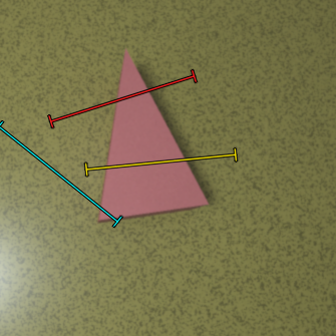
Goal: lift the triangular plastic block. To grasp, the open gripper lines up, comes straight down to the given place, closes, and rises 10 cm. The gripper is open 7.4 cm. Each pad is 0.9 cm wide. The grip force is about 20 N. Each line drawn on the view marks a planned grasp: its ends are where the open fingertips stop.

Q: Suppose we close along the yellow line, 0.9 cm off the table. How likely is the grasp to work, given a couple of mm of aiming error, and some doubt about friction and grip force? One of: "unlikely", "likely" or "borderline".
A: likely
